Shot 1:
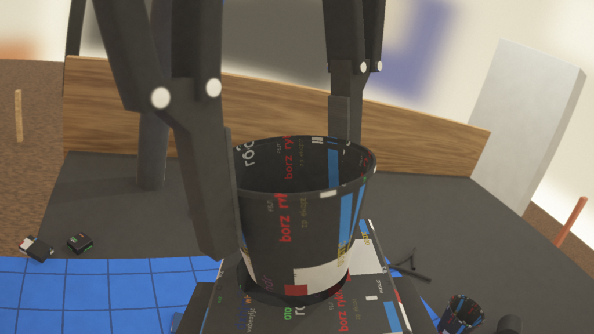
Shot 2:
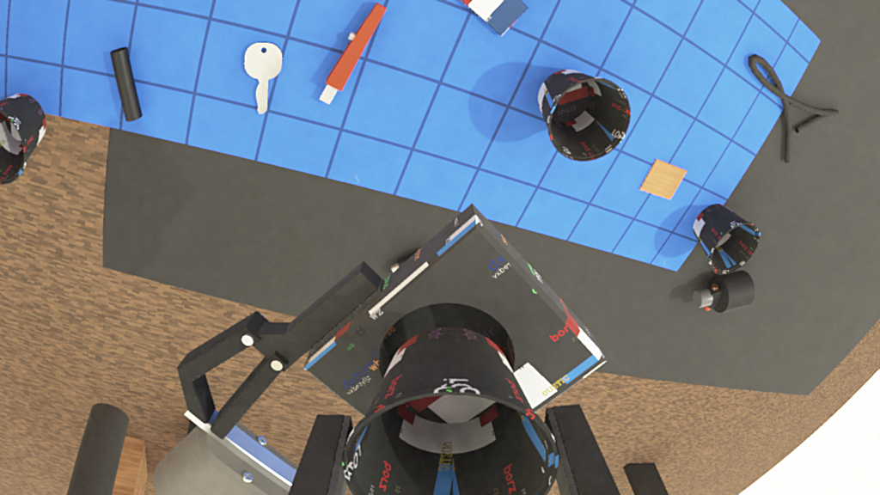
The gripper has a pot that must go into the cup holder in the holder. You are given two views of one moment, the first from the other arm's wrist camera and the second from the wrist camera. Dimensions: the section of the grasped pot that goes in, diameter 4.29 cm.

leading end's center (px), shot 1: [298, 261]
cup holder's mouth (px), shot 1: [291, 268]
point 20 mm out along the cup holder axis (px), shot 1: [289, 230]
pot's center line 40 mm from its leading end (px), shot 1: [293, 175]
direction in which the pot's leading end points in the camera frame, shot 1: [0.05, 0.93, 0.36]
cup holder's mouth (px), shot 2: [446, 363]
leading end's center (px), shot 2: [449, 378]
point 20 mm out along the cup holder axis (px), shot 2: [448, 397]
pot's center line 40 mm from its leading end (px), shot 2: [450, 458]
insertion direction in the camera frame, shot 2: [-0.01, -0.36, 0.93]
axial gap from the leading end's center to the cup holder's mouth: 5.1 mm
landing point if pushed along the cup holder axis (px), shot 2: [448, 370]
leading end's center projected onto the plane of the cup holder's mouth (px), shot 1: [298, 270]

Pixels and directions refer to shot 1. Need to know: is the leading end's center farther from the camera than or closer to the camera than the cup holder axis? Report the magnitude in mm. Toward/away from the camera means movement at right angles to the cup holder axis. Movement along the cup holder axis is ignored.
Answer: closer, 1.8 mm

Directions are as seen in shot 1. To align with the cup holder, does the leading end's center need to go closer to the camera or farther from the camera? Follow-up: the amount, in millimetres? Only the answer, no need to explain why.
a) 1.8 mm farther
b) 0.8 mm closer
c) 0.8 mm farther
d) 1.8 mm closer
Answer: a

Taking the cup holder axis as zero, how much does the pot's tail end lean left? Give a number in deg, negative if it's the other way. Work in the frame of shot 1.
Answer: 0.8

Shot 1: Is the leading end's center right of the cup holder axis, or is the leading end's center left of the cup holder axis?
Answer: right
